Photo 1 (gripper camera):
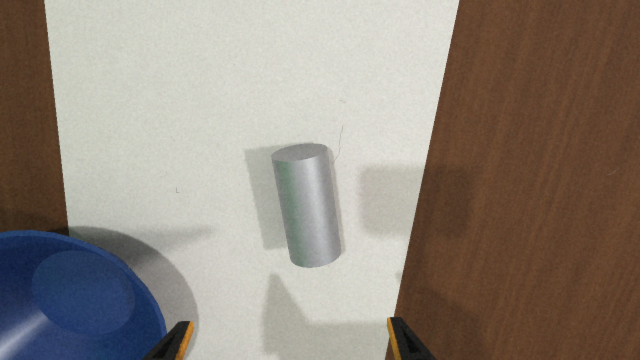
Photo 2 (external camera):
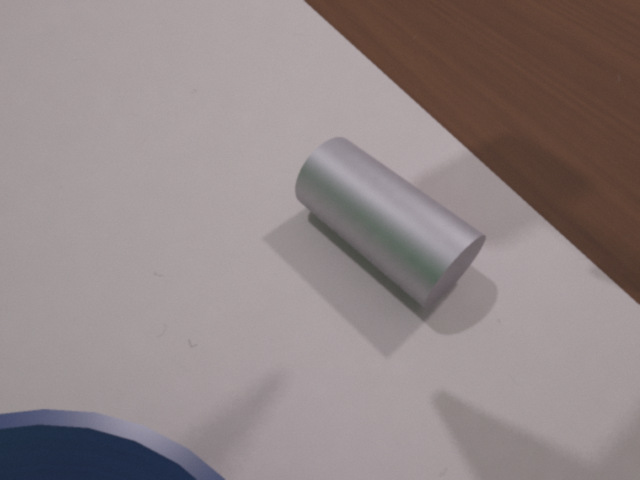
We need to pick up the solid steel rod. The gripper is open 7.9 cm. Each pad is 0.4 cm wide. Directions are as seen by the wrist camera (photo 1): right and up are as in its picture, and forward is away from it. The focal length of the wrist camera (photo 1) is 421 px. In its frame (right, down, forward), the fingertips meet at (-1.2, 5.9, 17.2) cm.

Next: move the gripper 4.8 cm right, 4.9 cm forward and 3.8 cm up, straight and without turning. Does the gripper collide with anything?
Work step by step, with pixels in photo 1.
Path of the gripper's tip: (290, 323) to (387, 218)
Height above the table: 12.1 cm to 6.3 cm
Nothing is in the way.
Answer: No

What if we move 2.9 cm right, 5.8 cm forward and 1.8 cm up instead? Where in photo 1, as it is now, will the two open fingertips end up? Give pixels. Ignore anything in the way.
(279, 256) and (423, 253)
